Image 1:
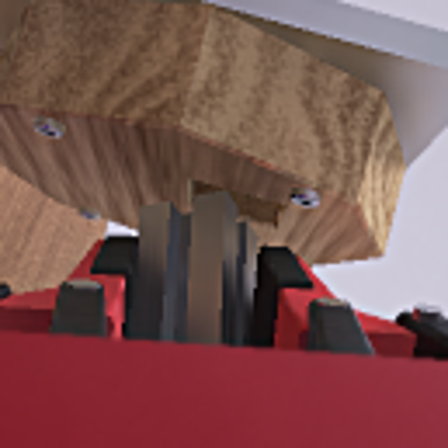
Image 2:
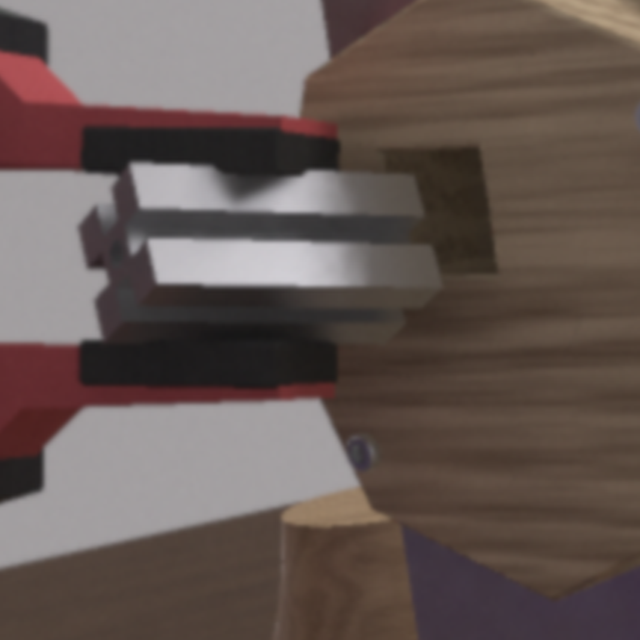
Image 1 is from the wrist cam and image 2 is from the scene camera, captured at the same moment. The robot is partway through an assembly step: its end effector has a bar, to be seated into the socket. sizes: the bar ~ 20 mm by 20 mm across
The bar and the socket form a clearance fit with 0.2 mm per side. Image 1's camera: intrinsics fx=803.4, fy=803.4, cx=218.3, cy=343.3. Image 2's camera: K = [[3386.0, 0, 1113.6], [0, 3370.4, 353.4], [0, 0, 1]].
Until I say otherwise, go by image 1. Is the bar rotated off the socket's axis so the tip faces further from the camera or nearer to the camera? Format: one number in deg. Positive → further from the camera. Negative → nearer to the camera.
+18
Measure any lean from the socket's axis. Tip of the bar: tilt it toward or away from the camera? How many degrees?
Toward, 18°
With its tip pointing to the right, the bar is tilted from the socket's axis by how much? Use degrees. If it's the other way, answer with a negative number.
-11
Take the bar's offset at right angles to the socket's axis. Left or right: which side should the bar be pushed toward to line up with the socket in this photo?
right
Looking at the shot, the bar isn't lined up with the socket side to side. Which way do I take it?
Right
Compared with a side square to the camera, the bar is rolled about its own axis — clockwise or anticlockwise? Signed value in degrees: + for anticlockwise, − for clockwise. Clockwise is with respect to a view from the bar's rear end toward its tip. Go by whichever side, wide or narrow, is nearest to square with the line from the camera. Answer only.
+25
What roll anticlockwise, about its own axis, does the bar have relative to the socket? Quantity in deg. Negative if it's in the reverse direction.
+27
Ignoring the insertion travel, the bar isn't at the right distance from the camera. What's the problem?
It's too close to the camera.
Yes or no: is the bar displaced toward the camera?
Yes
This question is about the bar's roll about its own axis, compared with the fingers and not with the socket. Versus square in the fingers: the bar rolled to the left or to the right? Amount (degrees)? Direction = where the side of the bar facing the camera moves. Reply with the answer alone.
27 degrees left
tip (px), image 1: [200, 222]
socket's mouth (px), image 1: [234, 205]
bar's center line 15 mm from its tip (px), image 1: [197, 282]
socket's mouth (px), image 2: [437, 213]
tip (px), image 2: [399, 260]
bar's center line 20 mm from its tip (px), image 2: [284, 257]
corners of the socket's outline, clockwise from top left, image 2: [379, 153], [477, 147], [495, 274], [398, 277]
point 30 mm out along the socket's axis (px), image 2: [306, 246]
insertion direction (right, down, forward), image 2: [0.49, -0.20, 0.85]
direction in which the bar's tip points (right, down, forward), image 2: [0.75, 0.00, 0.67]
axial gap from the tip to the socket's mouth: 6.6 mm
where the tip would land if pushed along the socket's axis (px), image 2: [427, 252]
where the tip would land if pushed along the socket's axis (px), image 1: [208, 193]
